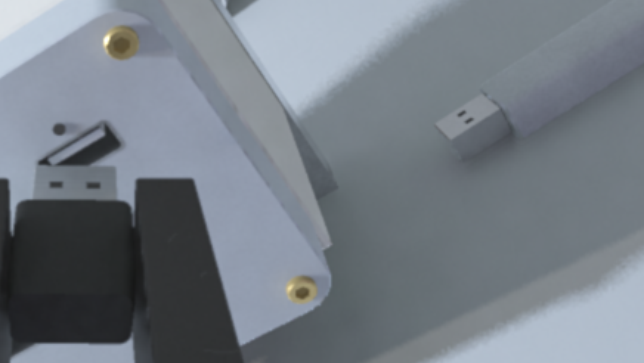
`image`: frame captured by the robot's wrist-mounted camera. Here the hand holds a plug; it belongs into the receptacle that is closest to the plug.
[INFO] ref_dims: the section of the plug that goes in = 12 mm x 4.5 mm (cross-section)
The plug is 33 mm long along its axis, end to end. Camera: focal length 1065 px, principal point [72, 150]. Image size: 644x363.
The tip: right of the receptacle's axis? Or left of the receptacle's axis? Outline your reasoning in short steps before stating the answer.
Tip at [75, 178], receptacle at [79, 154]
Gap along the axis ≈ 6.2 mm
Pushed straight in, it lands at [75, 156]
Its miss has a component of 4.1 px left
Scale that way ≈ 6.56 px/mm
Offset = 4.1 / 6.56 = 0.6 mm
Answer: left

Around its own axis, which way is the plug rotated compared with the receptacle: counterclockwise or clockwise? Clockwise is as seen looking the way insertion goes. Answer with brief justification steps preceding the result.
Across its tip, its midline runs from [34, 177] to [116, 178]
Matched to the receptacle, that would run from [42, 197] to [109, 158]
So it's rolled about 35° clockwise
Answer: clockwise

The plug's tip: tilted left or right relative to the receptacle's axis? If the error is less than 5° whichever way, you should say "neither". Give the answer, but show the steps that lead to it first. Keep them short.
Tip at [75, 178]
30 mm back along its center line: [71, 302]
If it were straight, that would be at [76, 306]
The difference has a component of 5.0 px left
At about 8.12 px/mm, that's 5.0 / 8.12 = 0.6 mm
Its rear end leans asin(0.6 / 30) = 1° that way, so its tip points right
Answer: neither

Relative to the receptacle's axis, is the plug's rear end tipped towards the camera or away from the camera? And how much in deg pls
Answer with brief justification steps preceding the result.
If it were straight, the plug would be seen about 32° from end-on
It's seen about 31° from end-on
Its rear end leans 32 - 31 = 1° towards the camera, so its tip points away from the camera
Answer: 1° towards

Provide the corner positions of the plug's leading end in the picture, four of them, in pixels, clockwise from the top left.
[34, 164], [116, 165], [115, 191], [35, 190]

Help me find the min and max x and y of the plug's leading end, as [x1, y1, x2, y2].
[34, 164, 116, 191]

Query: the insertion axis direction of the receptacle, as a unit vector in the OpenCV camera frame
[0.00, -0.51, 0.86]

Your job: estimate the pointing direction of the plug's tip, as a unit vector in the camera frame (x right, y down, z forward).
[0.02, -0.49, 0.87]

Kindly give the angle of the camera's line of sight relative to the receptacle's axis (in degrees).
31
